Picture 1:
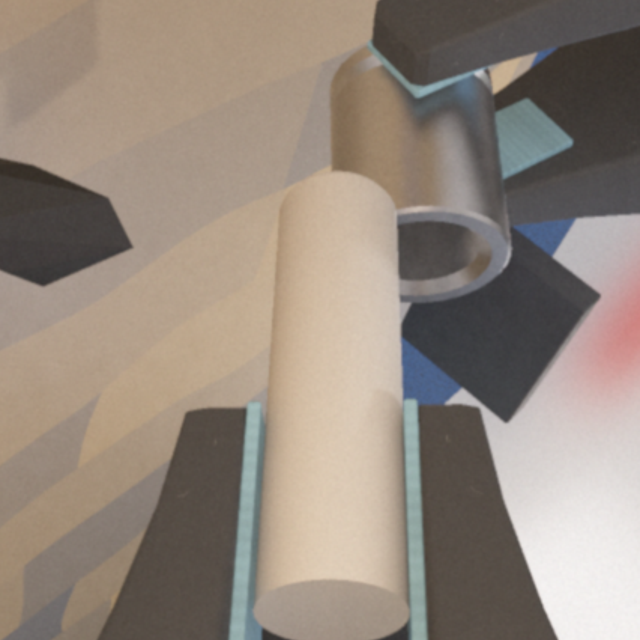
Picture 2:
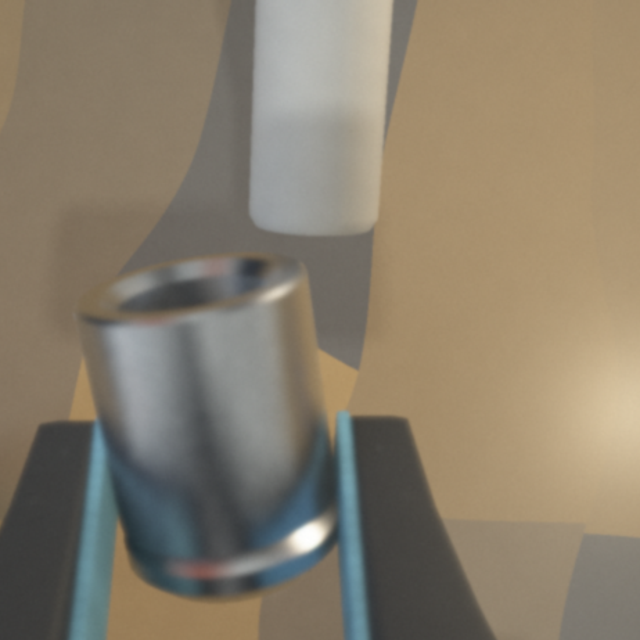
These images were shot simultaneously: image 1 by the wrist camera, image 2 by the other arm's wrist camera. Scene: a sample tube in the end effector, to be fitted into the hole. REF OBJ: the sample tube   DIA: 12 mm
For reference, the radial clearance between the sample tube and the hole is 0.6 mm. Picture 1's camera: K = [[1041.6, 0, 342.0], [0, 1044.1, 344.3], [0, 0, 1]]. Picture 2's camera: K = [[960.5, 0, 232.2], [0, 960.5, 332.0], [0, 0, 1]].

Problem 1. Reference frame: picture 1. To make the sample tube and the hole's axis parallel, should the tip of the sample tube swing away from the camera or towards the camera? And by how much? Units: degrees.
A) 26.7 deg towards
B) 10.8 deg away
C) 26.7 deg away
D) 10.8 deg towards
D
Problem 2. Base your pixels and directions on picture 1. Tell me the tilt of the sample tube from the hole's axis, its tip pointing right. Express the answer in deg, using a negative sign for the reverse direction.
1.2
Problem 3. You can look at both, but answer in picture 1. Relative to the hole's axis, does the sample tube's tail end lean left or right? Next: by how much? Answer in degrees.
left, 1.2 deg
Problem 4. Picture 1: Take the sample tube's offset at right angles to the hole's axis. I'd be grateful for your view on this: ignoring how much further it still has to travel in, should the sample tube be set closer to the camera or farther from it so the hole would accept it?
farther
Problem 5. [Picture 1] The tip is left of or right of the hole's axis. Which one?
left
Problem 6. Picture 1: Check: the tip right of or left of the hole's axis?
left
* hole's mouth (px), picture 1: [422, 260]
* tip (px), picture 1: [337, 210]
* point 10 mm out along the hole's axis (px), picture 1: [427, 338]
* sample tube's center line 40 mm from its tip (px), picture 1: [332, 568]
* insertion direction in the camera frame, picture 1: [-0.02, -0.89, 0.46]
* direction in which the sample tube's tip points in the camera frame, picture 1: [0.01, -0.79, 0.62]
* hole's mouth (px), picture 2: [189, 283]
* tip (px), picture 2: [312, 225]
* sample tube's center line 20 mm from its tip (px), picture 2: [323, 2]
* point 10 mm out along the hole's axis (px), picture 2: [168, 167]
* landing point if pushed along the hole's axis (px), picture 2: [314, 237]
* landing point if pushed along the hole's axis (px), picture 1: [337, 201]
